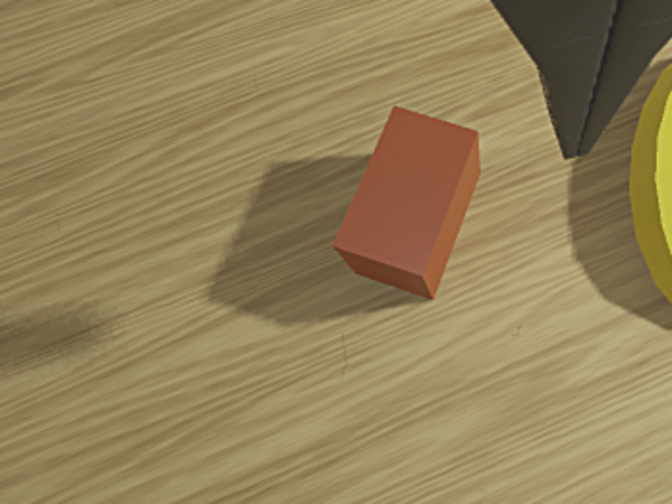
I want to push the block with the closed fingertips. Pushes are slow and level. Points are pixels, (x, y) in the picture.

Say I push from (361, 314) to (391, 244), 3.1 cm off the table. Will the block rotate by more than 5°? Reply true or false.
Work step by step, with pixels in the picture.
In the picture, it goes mostly up.
The center of mass is at (414, 205). Projected to the push's height, it's at (412, 200).
The push's line passes through the center of mass.
Pushing up, through the center of mass, slides it with almost no turn.
Answer: false
